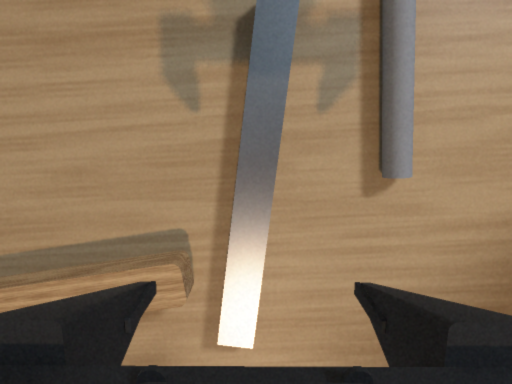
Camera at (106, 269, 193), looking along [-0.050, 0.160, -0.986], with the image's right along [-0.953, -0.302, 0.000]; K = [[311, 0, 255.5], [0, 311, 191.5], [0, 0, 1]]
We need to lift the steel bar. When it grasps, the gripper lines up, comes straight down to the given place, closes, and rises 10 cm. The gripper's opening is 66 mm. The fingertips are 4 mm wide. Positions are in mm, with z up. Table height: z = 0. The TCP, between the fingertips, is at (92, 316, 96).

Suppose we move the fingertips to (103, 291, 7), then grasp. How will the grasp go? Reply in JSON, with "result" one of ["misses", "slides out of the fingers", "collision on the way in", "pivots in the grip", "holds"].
{"result": "holds"}

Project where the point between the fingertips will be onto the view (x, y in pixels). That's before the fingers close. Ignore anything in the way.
(249, 175)

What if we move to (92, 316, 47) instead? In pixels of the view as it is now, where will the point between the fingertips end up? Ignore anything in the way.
(255, 240)

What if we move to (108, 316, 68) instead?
(218, 244)

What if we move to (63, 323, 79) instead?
(318, 302)
